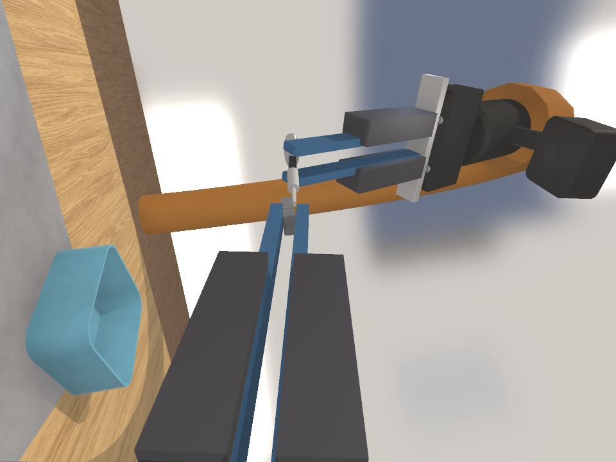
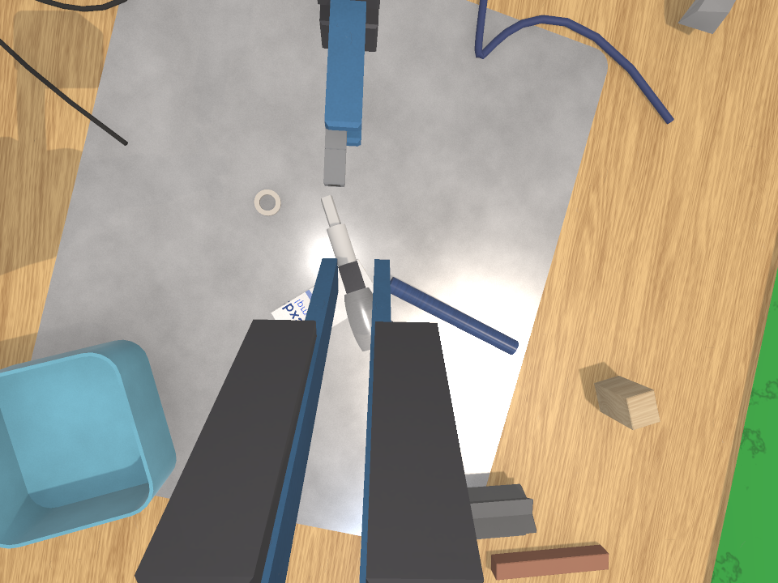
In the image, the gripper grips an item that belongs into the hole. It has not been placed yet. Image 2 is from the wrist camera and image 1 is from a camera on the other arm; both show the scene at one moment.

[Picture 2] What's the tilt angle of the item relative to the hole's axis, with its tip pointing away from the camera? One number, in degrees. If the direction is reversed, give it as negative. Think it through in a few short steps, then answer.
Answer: If it were straight, the item would be seen about 79° from end-on
It's seen about 75° from end-on
Its rear end leans 79 - 75 = 4° closer to the camera, so its tip points farther from the camera
So: 4

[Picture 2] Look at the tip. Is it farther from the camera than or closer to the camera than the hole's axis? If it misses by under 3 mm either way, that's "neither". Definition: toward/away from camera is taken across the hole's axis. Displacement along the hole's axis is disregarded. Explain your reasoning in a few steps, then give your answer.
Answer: Picture 2: tip at (326, 197), hole at (334, 185)
Picture 1: tip at (294, 203), hole at (286, 204)
Let g be the gap along the axis, d the offset away from picture 2's camera, and s the offset to the right in picture 2
s ≈ -2.6 mm
In picture 2 it looks 4.0 mm out along the axis: 0.98 g + 0.22 d = 4.0
In picture 1 it looks 3.8 mm across the axis (right is positive): -1.0 d + 0.09 s = 3.8
Solving: g = 5.0 mm, d = -4.0 mm
So: Closer

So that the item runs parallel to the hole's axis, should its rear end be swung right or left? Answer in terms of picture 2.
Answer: Left

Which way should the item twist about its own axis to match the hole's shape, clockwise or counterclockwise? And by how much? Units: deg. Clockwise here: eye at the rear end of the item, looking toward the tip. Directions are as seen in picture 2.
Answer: 3° clockwise
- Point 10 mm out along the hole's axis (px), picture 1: (284, 195)
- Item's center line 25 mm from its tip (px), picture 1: (292, 170)
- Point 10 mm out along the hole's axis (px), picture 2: (333, 214)
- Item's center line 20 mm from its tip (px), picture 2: (344, 253)
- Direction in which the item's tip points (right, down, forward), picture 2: [-0.31, -0.95, 0.03]
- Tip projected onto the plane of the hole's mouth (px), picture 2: (326, 182)
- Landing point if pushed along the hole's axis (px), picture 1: (295, 208)

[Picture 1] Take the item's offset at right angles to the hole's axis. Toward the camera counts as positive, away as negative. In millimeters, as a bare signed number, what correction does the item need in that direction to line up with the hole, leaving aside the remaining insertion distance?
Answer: 3.1
